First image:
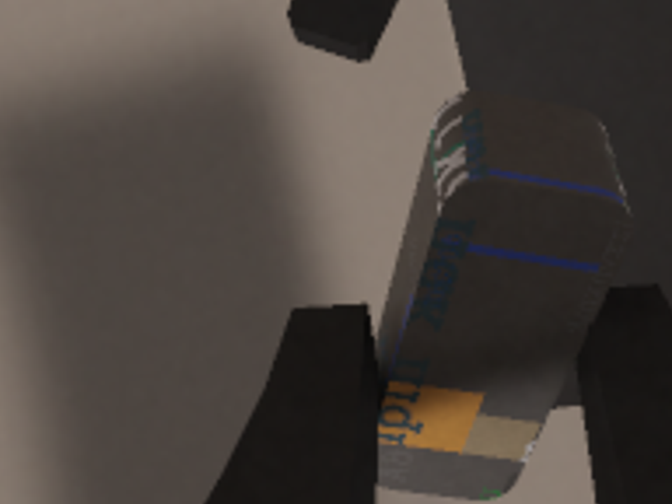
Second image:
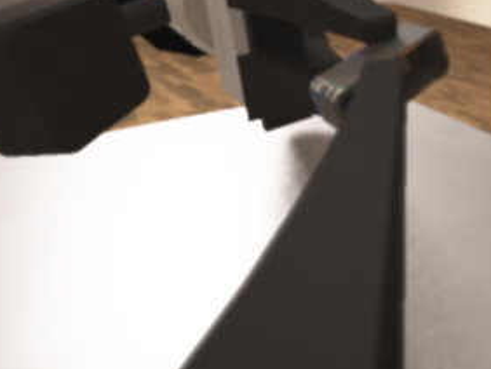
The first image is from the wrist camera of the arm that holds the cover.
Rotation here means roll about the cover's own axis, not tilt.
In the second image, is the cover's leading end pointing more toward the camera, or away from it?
Toward

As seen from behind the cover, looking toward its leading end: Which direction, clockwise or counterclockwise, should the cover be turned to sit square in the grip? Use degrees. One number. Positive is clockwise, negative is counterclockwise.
-18

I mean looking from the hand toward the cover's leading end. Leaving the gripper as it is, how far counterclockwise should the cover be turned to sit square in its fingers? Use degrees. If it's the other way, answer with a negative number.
18

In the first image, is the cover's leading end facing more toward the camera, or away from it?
Away
